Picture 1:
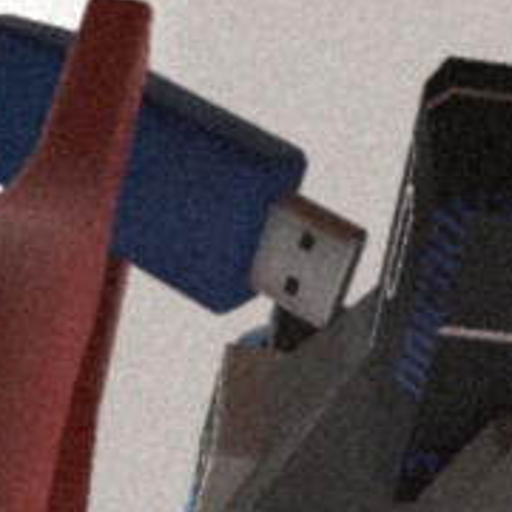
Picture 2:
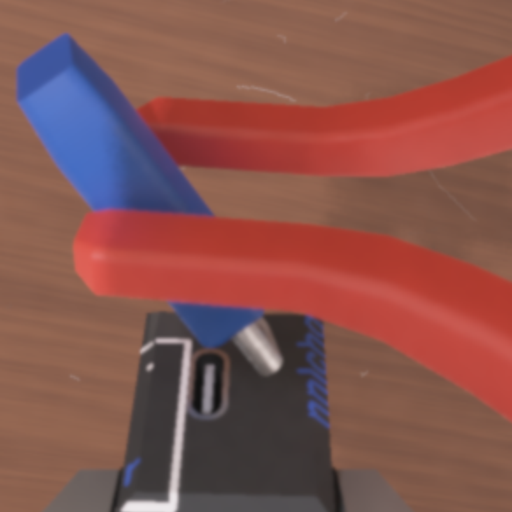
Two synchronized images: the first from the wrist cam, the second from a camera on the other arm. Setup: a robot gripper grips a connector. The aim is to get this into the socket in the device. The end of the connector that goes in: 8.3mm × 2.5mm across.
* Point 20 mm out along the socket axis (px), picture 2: (205, 215)
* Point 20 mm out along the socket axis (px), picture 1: (130, 210)

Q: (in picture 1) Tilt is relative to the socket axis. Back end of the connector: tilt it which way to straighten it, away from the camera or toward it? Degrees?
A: Toward the camera, 25°

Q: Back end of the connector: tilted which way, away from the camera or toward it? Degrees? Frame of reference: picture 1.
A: Away from the camera, 25°
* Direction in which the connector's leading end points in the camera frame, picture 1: [0.84, 0.44, -0.31]

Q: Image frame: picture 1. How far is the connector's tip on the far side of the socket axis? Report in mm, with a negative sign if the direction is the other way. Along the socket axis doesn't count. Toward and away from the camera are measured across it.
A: -4

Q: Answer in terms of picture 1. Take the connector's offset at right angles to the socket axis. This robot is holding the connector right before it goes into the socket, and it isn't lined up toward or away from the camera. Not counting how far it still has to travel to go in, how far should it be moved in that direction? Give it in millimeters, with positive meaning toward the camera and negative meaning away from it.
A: -4 mm
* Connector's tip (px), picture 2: (265, 350)
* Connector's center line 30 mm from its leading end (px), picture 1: (27, 102)
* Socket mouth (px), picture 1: (400, 242)
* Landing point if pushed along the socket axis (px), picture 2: (264, 382)
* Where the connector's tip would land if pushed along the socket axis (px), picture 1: (404, 288)

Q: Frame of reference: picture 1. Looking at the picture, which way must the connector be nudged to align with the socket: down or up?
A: Up

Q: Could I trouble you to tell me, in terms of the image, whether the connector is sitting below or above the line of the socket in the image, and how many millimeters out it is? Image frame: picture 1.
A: Below, 3 mm
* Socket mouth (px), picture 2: (208, 382)
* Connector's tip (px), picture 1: (347, 281)
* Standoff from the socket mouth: 4 mm
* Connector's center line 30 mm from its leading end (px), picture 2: (80, 113)

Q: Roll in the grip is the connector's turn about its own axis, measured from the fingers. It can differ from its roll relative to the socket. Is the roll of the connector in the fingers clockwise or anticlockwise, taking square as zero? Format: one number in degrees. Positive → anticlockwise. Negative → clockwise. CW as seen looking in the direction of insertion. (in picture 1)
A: +20

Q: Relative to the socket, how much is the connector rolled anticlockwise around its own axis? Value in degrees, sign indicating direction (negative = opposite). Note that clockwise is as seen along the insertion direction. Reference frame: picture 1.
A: +15

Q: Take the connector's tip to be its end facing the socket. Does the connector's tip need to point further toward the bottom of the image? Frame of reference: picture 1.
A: No
